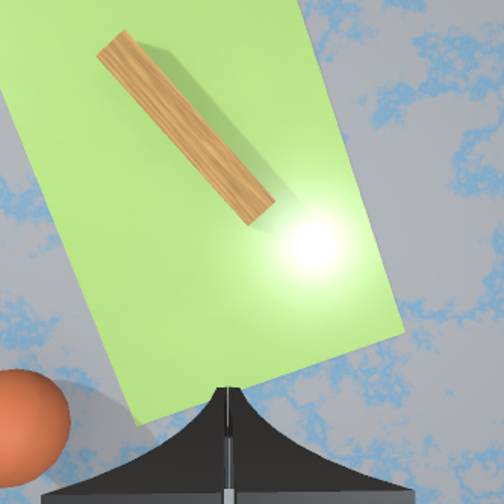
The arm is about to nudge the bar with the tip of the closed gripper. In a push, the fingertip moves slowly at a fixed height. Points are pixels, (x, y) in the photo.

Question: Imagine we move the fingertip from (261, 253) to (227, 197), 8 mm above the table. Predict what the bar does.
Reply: It slides along with almost no turn.
